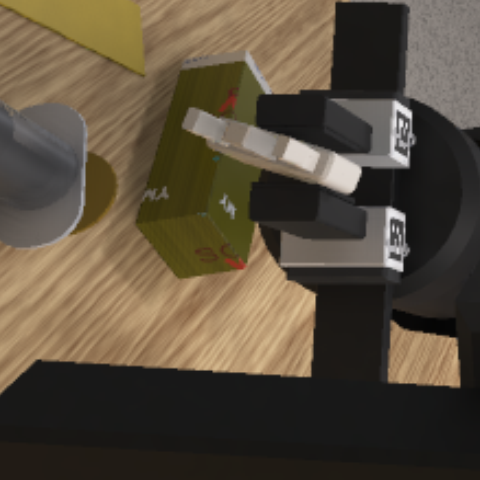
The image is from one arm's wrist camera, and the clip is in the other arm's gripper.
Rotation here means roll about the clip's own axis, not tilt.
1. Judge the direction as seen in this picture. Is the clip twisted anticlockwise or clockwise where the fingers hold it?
clockwise
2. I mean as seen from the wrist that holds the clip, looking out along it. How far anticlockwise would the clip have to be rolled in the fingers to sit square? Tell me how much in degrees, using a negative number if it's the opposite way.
-17.3
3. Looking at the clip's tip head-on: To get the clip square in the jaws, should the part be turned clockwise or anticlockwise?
anticlockwise
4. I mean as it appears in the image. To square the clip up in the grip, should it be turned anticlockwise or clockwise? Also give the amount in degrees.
17.3 degrees anticlockwise
